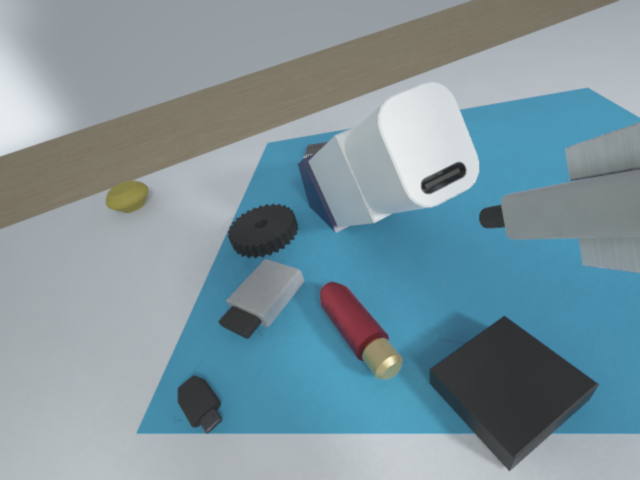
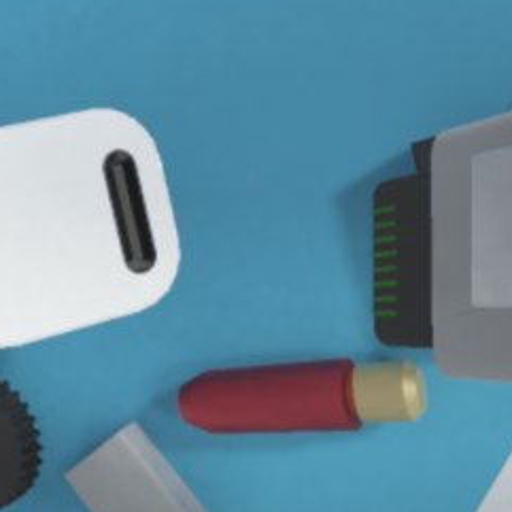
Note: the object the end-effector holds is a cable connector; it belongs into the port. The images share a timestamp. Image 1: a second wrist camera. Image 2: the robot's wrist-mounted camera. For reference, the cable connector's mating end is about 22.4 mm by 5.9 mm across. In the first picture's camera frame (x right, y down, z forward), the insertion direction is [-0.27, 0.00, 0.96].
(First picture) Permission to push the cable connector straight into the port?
Not yet. Twist the cable connector 14° anticlockwise, as seen from its rear end. Move the cable connector 15.8 mm toward the top of the picture and 12.3 mm away from the viewer. Then guide it straight in.
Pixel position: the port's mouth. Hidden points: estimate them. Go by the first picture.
[443, 177]
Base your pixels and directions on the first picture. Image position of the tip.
[510, 212]
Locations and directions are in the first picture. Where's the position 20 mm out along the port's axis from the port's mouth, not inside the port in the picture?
[478, 167]
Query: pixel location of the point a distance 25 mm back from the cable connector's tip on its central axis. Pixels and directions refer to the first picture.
[607, 201]
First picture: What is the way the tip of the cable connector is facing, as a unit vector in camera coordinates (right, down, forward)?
[-0.27, 0.02, 0.96]
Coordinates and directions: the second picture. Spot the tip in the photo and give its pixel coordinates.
[389, 263]
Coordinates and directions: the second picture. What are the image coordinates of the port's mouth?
[129, 212]
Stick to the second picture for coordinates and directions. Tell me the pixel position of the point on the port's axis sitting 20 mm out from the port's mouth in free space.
[189, 194]
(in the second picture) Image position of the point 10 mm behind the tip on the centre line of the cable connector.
[457, 256]
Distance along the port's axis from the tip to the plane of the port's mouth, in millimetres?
42.9 mm
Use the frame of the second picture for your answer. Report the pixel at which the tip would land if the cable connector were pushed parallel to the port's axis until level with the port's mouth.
[204, 279]
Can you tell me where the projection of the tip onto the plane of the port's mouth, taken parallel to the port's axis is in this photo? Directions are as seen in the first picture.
[424, 221]
